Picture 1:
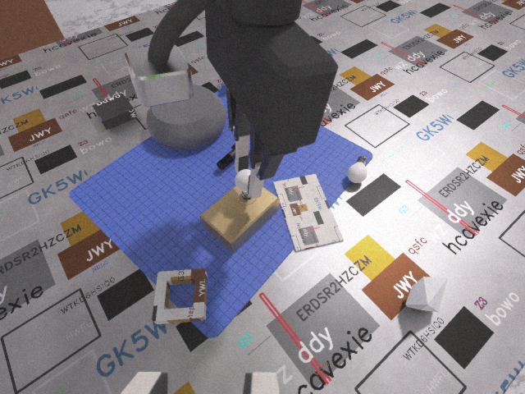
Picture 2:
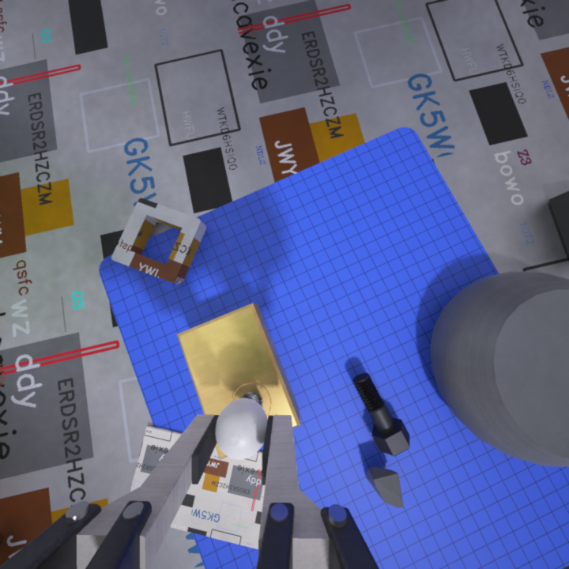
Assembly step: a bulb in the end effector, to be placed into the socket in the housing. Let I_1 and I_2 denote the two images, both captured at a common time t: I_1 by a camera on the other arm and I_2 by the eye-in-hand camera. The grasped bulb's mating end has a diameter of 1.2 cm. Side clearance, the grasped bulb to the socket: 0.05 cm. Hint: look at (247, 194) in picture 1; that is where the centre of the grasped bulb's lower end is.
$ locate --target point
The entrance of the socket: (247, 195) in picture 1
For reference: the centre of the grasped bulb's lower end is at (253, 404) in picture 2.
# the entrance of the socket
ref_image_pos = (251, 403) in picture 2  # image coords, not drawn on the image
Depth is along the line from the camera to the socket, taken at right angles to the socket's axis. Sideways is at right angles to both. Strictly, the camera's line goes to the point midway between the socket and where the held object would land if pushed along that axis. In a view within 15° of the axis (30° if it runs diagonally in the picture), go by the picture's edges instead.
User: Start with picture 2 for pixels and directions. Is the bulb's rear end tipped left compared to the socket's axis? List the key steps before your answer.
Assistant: Leading end at (253, 404)
30 mm back along its center line: (240, 430)
If it were straight, that would be at (243, 431)
The difference has a component of 2.6 px left
At about 2.25 px/mm, that's 2.6 / 2.25 = 1.2 mm
Its rear end leans asin(1.2 / 30) = 2° that way, so its leading end points right
Answer: Yes

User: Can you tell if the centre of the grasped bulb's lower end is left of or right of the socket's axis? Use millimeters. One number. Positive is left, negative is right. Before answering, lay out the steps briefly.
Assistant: Leading end at (253, 404), socket at (251, 403)
Gap along the axis ≈ 0.4 mm
Pushed straight in, it lands at (253, 404)
Its miss has a component of 2.4 px right
Scale that way ≈ 1.73 px/mm
Offset = 2.4 / 1.73 = 1.4 mm
Answer: -1.4
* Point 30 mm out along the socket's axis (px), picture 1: (246, 178)
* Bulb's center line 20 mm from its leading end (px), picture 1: (246, 183)
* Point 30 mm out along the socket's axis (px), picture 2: (240, 430)
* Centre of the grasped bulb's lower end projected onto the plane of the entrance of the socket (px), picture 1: (247, 194)

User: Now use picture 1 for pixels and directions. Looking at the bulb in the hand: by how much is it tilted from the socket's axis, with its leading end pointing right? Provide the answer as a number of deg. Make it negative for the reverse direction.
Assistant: -1
